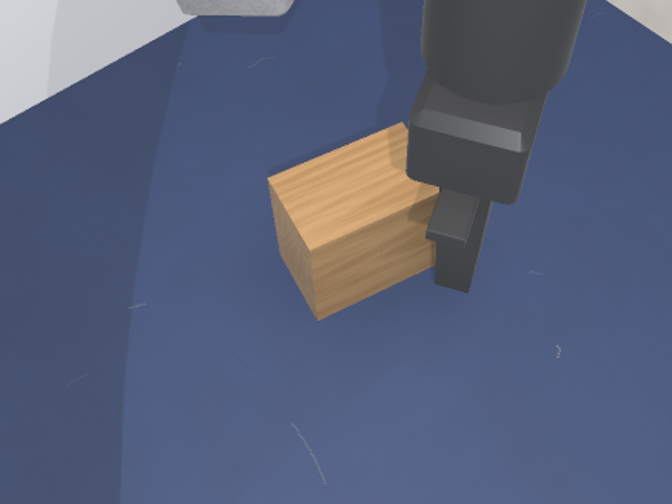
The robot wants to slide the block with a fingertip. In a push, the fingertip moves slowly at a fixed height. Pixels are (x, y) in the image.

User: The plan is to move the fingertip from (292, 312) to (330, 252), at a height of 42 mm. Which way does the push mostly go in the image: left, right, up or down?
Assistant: up

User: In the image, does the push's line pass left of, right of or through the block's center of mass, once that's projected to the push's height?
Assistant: Through it

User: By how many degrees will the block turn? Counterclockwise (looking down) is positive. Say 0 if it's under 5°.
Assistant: 0
